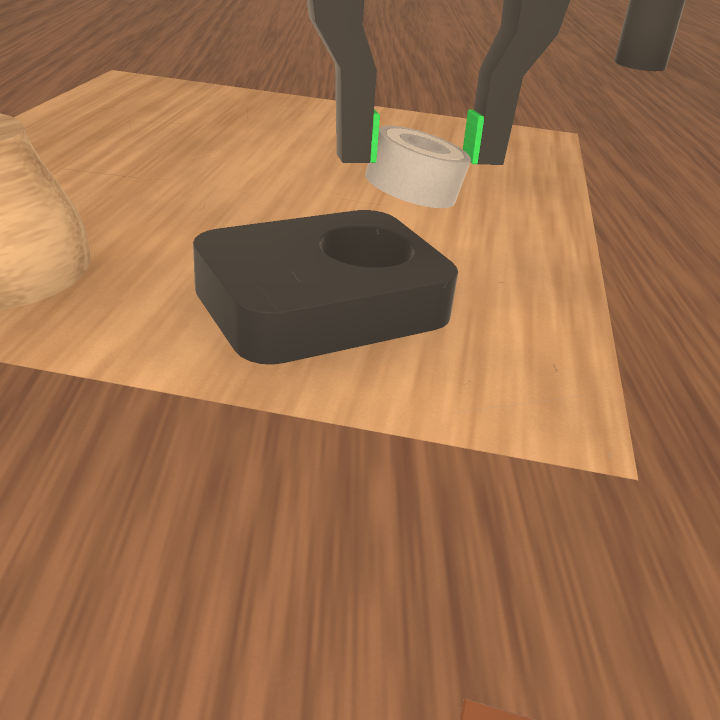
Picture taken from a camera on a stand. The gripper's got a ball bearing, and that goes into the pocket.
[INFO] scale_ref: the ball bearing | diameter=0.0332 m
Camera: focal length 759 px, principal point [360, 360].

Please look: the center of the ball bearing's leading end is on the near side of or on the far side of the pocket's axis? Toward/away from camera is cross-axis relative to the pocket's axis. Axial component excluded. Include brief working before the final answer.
Bottom at [410, 187], pocket at [367, 245]
Gap along the axis ≈ 19.6 mm
Pushed straight in, it lands at [403, 239]
Its miss has a component of 10.1 px to the far side
Scale that way ≈ 1.18 px/mm
Offset = 10.1 / 1.18 = 8.6 mm
Answer: far side
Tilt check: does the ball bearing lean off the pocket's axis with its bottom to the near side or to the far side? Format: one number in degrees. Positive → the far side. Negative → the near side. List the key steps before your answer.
If it were straight, the ball bearing would be seen about 69° from end-on
It's seen about 74° from end-on
Its rear end leans 74 - 69 = 5° to the far side, so its bottom points to the near side
Answer: -5
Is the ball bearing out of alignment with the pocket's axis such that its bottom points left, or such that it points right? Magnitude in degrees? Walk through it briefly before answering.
Bottom at [410, 187]
10 mm back along its center line: [419, 160]
If it were straight, that would be at [413, 160]
The difference has a component of 5.7 px right
At about 2.91 px/mm, that's 5.7 / 2.91 = 2.0 mm
Its rear end leans asin(2.0 / 10) = 12° that way, so its bottom points left
Answer: left, 12°
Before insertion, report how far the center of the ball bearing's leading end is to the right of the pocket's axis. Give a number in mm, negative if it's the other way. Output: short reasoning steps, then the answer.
Bottom at [410, 187], pocket at [367, 245]
Gap along the axis ≈ 19.6 mm
Pushed straight in, it lands at [403, 239]
Its miss has a component of 35.9 px right
Scale that way ≈ 2.77 px/mm
Offset = 35.9 / 2.77 = 13.0 mm
Answer: 13.0
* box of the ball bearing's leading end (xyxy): [365, 168, 455, 208]
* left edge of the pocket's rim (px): [320, 240]
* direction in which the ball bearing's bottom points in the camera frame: [-0.28, 0.83, 0.49]
